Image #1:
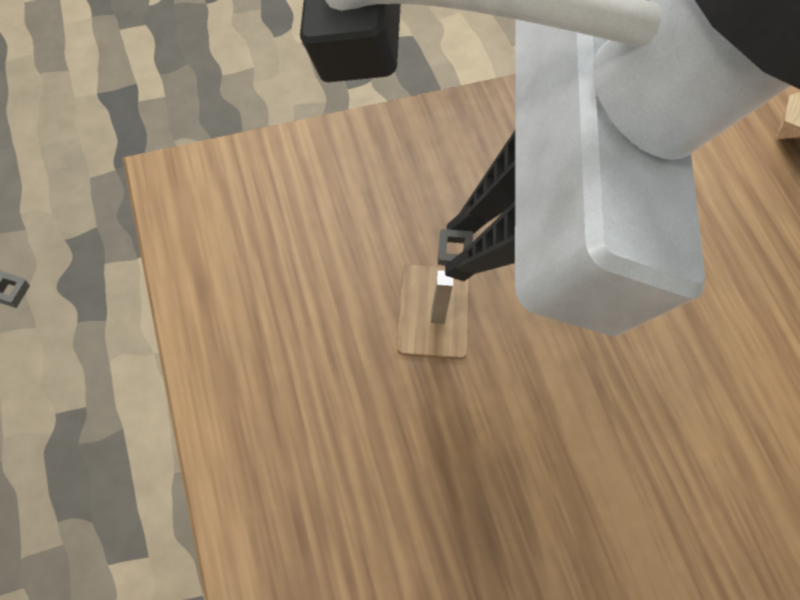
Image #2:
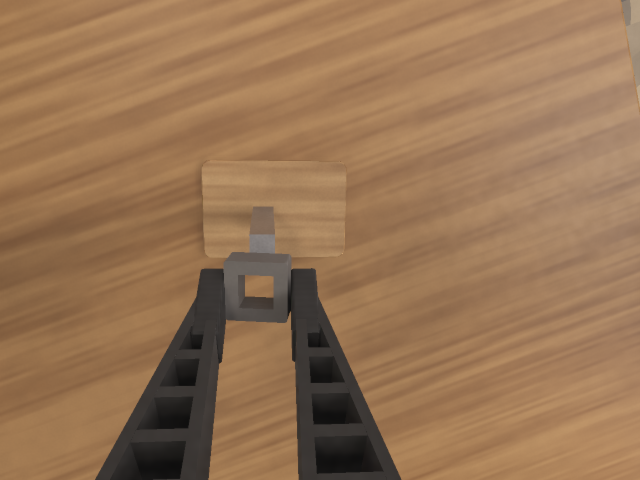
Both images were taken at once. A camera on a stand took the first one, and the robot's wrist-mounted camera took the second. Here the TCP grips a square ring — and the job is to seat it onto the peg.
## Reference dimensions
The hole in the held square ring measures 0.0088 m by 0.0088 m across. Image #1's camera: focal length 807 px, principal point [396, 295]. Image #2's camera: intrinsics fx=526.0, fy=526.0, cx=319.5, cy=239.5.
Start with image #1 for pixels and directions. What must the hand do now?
Swing the square ring's rear end 3° left and 9° away from the camera, pivoting on its leading end. Shift the square ring 2 mm left. Then slide it straight on.
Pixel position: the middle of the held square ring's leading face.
[454, 251]
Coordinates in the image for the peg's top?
[445, 278]
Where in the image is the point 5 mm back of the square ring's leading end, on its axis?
[455, 247]
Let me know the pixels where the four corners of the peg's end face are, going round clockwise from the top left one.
[437, 270], [453, 271], [452, 285], [437, 284]
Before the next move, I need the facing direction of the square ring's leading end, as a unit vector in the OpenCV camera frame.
[-0.05, 0.29, 0.95]
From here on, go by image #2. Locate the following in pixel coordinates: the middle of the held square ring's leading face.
[261, 281]
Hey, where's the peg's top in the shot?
[262, 247]
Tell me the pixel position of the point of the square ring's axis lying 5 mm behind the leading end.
[257, 288]
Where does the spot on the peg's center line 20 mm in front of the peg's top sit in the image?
[261, 265]
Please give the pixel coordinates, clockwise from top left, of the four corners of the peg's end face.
[249, 234], [275, 234], [275, 259], [249, 259]
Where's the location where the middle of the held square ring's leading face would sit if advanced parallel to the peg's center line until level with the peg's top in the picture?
[262, 252]
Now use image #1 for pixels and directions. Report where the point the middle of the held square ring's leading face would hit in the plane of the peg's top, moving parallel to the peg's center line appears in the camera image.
[448, 278]
